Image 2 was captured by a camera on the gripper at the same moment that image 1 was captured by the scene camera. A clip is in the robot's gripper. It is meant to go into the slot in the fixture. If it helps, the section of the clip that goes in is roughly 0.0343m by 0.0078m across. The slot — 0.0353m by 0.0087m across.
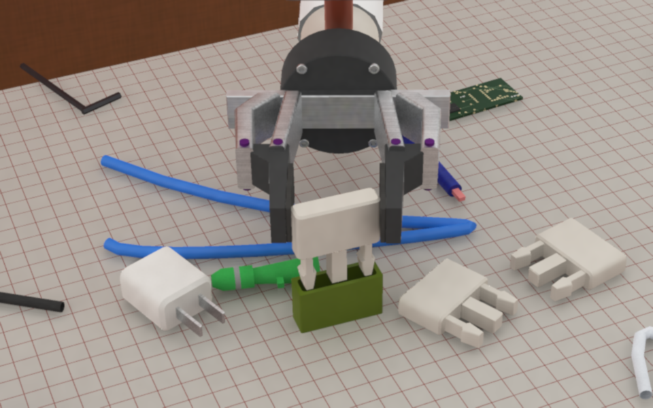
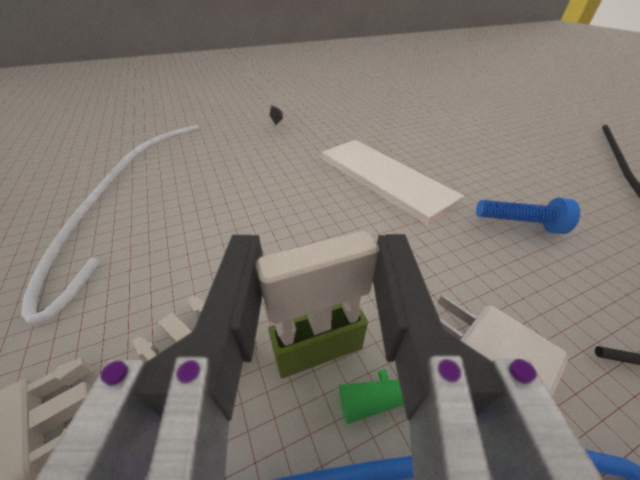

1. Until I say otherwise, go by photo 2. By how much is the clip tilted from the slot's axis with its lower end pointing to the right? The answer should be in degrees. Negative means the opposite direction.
0
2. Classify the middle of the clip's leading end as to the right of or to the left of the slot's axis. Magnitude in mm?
0 mm
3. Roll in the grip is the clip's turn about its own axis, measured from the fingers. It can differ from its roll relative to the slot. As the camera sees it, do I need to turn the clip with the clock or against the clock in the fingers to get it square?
with
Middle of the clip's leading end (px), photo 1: (336, 276)
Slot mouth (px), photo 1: (337, 277)
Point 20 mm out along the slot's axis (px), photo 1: (336, 241)
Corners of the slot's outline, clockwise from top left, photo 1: (296, 280), (370, 262), (377, 274), (302, 292)
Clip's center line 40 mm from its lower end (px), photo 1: (335, 205)
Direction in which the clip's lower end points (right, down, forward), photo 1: [0.01, 0.79, 0.61]
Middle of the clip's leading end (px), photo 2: (319, 324)
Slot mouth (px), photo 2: (318, 324)
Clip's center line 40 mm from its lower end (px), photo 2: (319, 256)
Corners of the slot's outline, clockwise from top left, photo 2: (273, 329), (353, 303), (362, 320), (279, 349)
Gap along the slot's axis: 0 mm
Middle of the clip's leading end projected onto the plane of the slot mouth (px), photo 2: (319, 324)
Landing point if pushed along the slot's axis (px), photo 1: (336, 277)
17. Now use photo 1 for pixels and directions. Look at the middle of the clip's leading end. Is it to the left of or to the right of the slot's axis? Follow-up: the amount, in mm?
0 mm
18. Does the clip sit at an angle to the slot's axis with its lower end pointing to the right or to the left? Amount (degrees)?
0 degrees
